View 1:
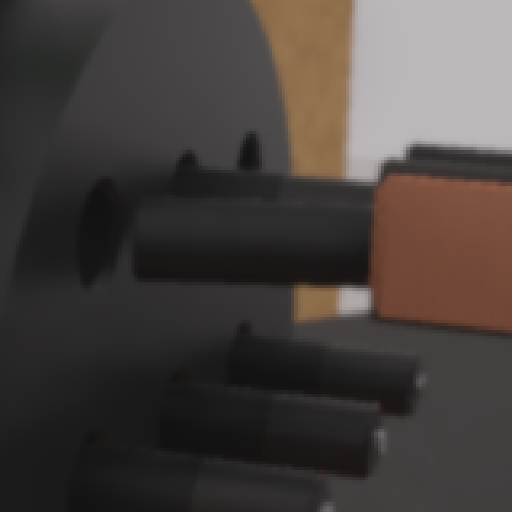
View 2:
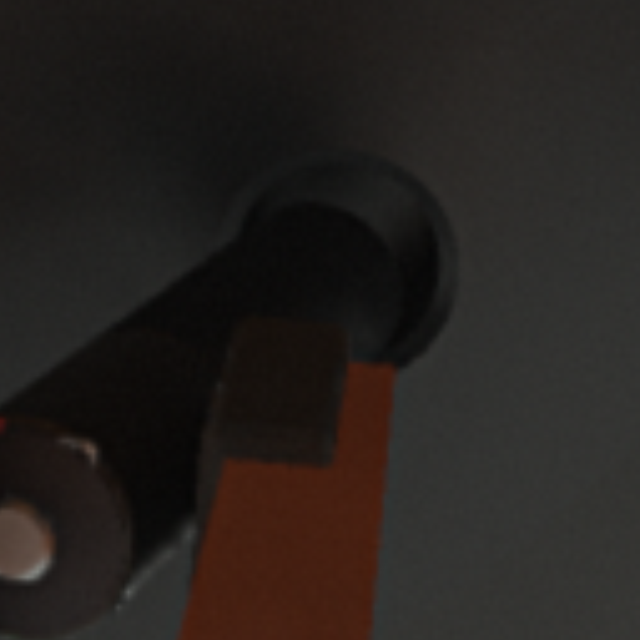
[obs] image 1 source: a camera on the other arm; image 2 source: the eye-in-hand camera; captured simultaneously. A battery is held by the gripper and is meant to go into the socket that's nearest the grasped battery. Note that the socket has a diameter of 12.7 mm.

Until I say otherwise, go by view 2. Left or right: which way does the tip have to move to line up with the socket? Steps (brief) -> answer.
Tip at [318, 287], socket at [335, 269]
Gap along the axis ≈ 4.4 mm
Pushed straight in, it lands at [321, 267]
Its miss has a component of 14.9 px left
Scale that way ≈ 16.49 px/mm
Offset = 14.9 / 16.49 = 0.9 mm
So: right

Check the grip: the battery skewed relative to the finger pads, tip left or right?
right

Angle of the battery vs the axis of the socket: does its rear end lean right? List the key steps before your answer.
Tip at [318, 287]
30 mm back along its center line: [136, 439]
If it were straight, that would be at [296, 454]
The difference has a component of 161.9 px left
At about 20.47 px/mm, that's 161.9 / 20.47 = 7.9 mm
Its rear end leans asin(7.9 / 30) = 15° that way, so its tip points right
So: no
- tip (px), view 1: [136, 238]
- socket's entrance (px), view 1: [100, 236]
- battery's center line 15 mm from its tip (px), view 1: [256, 242]
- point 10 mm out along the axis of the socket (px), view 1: [176, 243]
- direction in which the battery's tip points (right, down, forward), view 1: [-1.00, -0.04, 0.00]
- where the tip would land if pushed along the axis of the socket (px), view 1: [103, 235]
